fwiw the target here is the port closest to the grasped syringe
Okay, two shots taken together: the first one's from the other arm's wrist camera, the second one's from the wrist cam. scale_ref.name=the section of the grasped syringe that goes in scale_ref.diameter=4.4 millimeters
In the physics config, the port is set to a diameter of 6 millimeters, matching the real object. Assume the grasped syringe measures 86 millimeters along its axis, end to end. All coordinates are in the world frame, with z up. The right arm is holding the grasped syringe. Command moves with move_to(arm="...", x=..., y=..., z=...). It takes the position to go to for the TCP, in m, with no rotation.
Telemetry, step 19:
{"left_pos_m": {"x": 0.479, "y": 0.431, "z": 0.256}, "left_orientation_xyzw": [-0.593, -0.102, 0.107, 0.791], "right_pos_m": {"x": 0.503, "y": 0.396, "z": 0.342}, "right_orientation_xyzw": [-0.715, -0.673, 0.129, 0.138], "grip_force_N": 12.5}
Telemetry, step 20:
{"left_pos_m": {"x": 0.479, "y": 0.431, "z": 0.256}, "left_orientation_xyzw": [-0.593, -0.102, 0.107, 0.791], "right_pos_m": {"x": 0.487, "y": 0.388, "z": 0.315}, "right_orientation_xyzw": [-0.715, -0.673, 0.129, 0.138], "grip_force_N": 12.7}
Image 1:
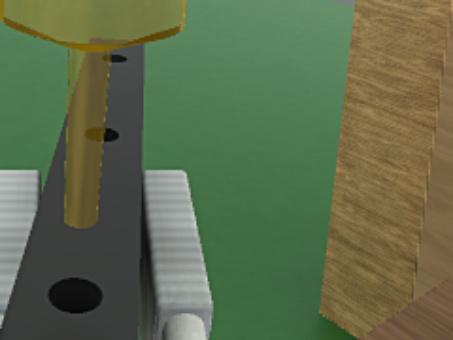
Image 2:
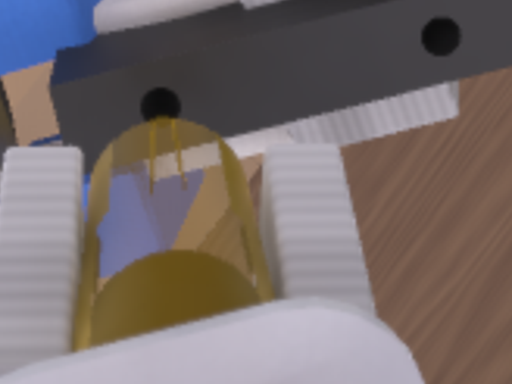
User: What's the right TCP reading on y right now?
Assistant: 0.388
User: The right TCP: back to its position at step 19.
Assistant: move_to(arm="right", x=0.503, y=0.396, z=0.342)
